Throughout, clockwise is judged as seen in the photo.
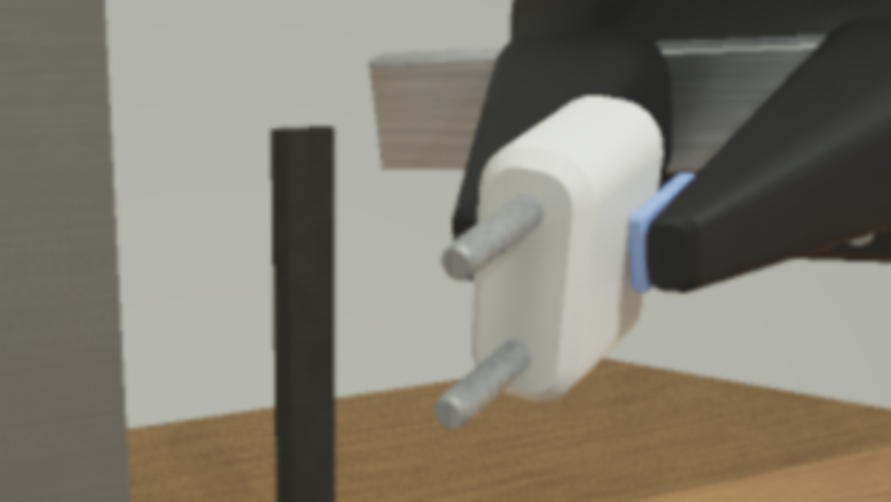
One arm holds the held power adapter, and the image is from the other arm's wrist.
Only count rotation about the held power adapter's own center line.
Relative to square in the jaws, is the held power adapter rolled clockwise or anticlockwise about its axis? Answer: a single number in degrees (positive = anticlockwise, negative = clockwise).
-10
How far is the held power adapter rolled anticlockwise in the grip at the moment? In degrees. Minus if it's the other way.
-10
